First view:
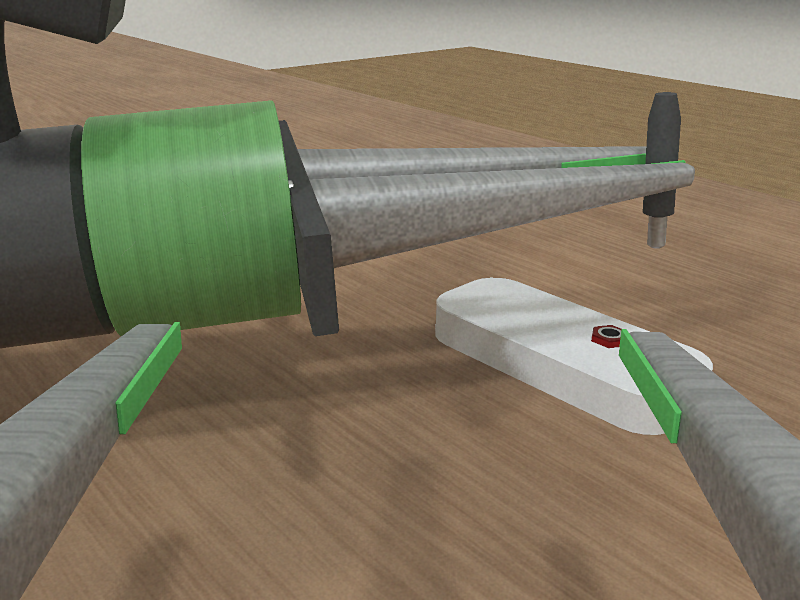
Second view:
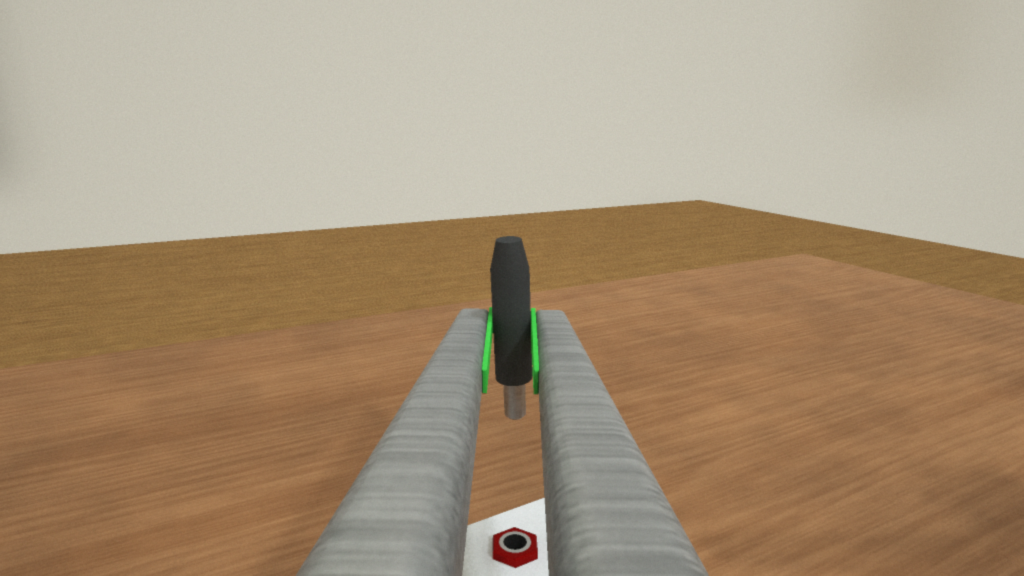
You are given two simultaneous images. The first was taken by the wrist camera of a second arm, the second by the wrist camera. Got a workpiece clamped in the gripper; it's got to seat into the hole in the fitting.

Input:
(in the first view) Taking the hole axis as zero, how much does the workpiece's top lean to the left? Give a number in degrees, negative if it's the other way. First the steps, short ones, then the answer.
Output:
Bottom at (656, 246)
30 mm back along its center line: (662, 150)
If it were straight, that would be at (670, 150)
The difference has a component of 8.2 px to the left
At about 3.54 px/mm, that's 8.2 / 3.54 = 2.3 mm
Its top leans asin(2.3 / 30) = 4° that way, so its bottom points to the right
Final answer: 4

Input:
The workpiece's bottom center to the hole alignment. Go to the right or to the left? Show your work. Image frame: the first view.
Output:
Bottom at (656, 246), hole at (610, 332)
Gap along the axis ≈ 28.6 mm
Pushed straight in, it lands at (643, 329)
Its miss has a component of 32.3 px to the right
Scale that way ≈ 3.22 px/mm
Offset = 32.3 / 3.22 = 10.0 mm
Final answer: left

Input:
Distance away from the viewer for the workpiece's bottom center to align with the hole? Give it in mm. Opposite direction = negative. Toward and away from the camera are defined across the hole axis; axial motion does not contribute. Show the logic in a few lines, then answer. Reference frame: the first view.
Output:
The first view: bottom at (656, 246), hole at (610, 332)
The second view: bottom at (515, 415), hole at (515, 542)
Let g be the gap along the axis, d the offset away from the first view's camera, and s the offset to the right in the first view
s ≈ 10.0 mm
In the first view it looks 28.3 mm out along the axis: 0.9 g + 0.44 d - 0.01 s = 28.3
In the second view it looks -0.3 mm across the axis (right is positive): -0.87 d + 0.49 s = -0.3
Solving: g = 28.6 mm, d = 6.0 mm
Final answer: -6.0

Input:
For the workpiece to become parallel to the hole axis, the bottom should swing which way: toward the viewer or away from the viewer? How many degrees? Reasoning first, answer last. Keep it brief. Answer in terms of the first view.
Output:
Bottom at (656, 246)
30 mm back along its center line: (662, 150)
If it were straight, that would be at (670, 150)
The difference has a component of 0.2 px away from the viewer
At about 0.81 px/mm, that's 0.2 / 0.81 = 0.2 mm
Its top leans asin(0.2 / 30) = 0° that way
Final answer: 0°

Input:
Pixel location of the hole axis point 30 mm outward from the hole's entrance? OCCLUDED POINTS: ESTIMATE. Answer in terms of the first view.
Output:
(622, 244)

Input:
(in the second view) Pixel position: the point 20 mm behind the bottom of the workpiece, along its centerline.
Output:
(512, 344)

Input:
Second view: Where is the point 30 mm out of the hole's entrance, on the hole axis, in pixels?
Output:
(516, 433)

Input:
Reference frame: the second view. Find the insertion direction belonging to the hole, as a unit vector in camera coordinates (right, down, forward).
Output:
[-0.01, 0.96, 0.28]

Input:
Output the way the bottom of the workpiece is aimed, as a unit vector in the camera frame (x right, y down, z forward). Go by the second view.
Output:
[0.03, 0.94, 0.34]

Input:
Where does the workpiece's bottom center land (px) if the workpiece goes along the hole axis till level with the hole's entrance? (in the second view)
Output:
(514, 513)

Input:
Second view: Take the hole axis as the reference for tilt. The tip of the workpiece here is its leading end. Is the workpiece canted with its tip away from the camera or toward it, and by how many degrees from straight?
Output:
Tip away from the camera, 4°

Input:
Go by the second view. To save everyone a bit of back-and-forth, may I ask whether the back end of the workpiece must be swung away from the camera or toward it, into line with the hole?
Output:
Away
